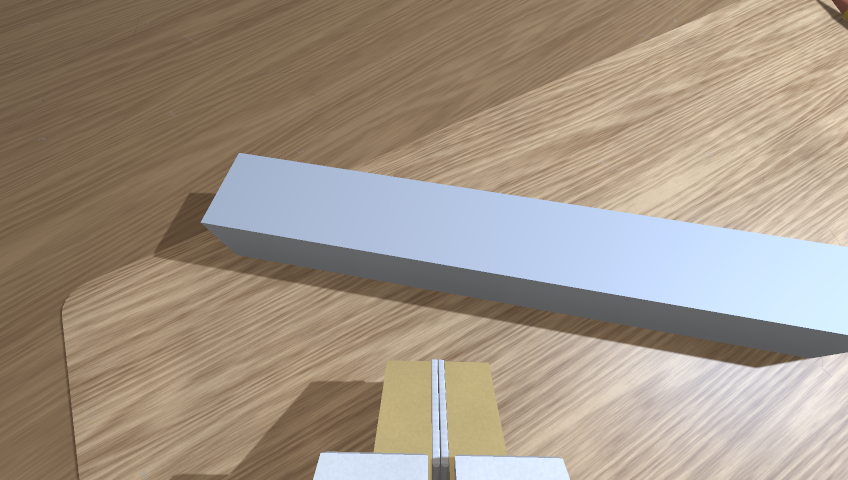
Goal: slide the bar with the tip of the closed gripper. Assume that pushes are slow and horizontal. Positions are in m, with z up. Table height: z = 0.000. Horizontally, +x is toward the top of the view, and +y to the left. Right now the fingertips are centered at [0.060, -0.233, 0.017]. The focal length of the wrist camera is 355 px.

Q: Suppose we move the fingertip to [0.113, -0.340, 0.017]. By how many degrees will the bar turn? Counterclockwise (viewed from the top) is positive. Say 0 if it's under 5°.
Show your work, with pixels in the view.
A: The push goes from [436, 384] to [707, 239].
In the view, it goes mostly right.
The center of mass is at [515, 252]. Projected to the push's height, it's at [517, 248].
The push's line passes below the center of mass.
Pushing right, below the center of mass, turns it counterclockwise.
Answer: 17

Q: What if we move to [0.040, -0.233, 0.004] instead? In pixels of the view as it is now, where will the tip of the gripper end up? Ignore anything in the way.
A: [436, 452]
